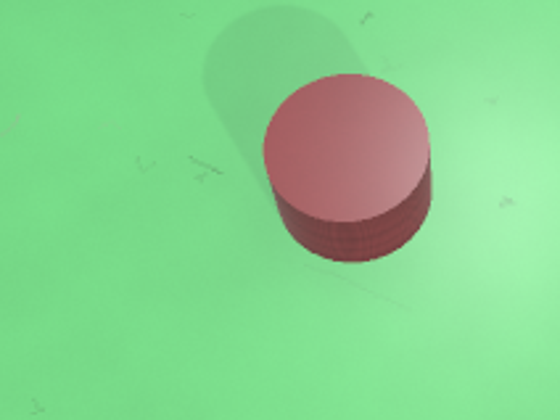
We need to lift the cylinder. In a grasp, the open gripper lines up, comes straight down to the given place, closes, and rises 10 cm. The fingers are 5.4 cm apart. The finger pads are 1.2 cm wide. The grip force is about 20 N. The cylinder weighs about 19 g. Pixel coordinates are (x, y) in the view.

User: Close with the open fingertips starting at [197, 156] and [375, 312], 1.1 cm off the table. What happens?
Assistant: It slips out as the fingers close.
